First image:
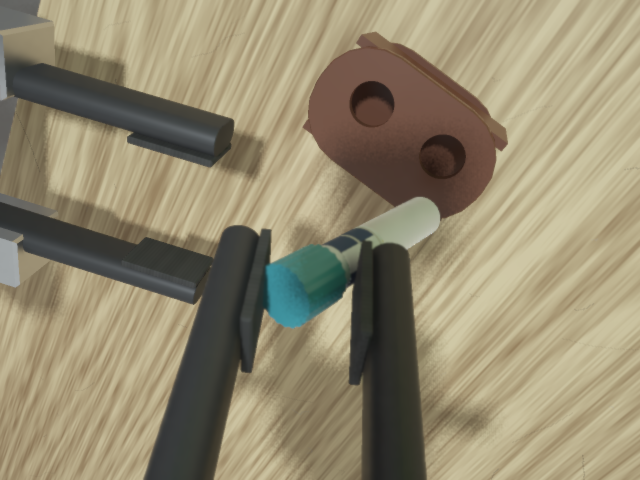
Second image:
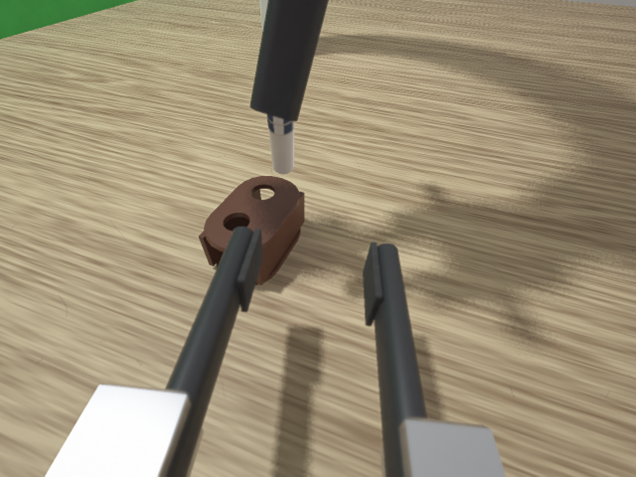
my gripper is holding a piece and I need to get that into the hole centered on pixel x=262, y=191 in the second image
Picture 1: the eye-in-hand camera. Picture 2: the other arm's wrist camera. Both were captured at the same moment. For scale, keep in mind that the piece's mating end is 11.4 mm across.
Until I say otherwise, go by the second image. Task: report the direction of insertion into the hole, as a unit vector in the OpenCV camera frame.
[-0.02, 0.68, 0.74]
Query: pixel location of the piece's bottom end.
(283, 166)
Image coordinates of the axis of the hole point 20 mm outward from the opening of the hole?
(258, 162)
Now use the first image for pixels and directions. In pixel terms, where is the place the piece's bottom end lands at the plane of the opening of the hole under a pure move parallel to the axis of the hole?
(429, 195)
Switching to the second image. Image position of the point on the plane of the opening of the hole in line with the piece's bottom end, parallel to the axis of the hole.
(285, 192)
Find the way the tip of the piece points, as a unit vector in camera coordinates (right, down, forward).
[-0.07, 0.36, 0.93]
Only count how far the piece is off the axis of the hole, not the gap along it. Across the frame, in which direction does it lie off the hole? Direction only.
right
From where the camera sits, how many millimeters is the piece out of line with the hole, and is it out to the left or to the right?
13 mm, to the right
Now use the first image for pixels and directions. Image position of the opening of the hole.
(442, 157)
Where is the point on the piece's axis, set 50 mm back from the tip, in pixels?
(317, 276)
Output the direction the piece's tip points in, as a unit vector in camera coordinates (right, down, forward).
[0.61, -0.30, 0.73]
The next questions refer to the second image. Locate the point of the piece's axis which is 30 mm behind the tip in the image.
(281, 127)
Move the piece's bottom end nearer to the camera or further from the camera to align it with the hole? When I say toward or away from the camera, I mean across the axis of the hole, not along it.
Further
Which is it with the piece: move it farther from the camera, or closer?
Move it farther from the camera, 3 mm.
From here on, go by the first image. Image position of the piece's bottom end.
(423, 215)
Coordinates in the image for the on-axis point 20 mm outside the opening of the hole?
(436, 174)
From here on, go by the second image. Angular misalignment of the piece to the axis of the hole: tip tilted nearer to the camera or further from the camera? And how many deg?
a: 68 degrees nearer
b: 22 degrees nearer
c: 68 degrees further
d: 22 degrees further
d
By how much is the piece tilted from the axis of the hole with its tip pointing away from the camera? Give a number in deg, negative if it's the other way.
22
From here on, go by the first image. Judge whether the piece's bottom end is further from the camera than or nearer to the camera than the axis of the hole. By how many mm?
Further, 13 mm
